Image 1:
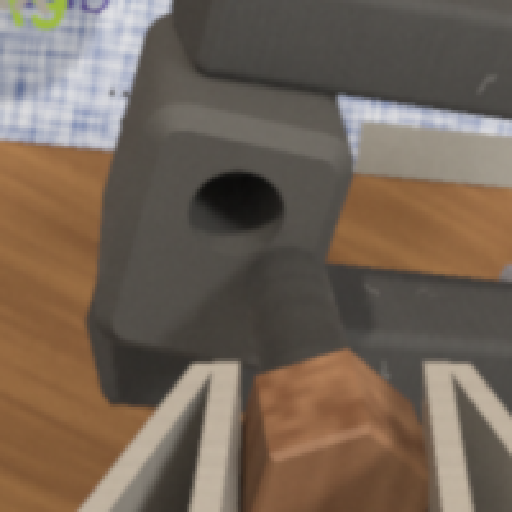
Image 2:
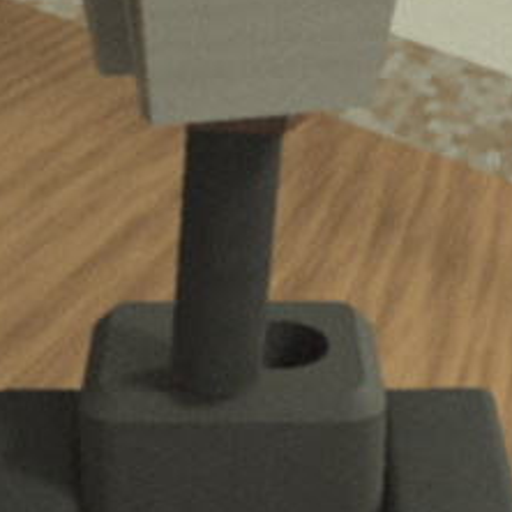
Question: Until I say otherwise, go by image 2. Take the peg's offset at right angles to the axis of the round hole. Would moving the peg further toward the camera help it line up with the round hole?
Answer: No
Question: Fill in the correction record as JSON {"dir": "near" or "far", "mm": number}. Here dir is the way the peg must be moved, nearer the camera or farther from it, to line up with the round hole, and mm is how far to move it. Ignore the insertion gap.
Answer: {"dir": "far", "mm": 6.7}
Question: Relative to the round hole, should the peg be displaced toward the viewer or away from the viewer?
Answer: Away from the viewer
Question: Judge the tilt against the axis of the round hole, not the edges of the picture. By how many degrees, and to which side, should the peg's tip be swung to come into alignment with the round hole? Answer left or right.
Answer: 4.1 degrees, right
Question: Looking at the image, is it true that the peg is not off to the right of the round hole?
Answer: Yes
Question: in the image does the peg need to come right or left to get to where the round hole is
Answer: right
